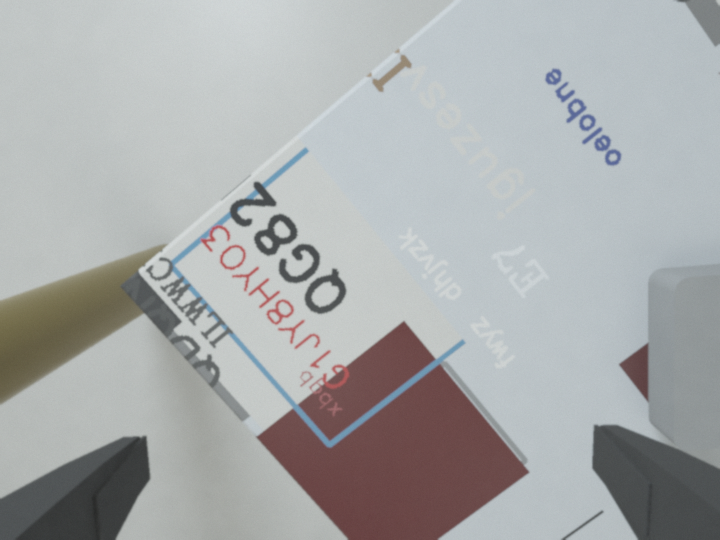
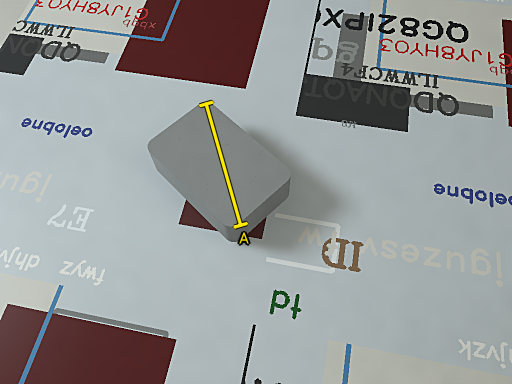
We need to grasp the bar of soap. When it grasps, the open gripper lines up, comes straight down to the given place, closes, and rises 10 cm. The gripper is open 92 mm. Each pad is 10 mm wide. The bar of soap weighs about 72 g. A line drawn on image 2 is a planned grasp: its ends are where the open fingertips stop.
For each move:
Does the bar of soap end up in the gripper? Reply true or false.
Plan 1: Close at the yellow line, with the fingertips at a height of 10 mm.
false
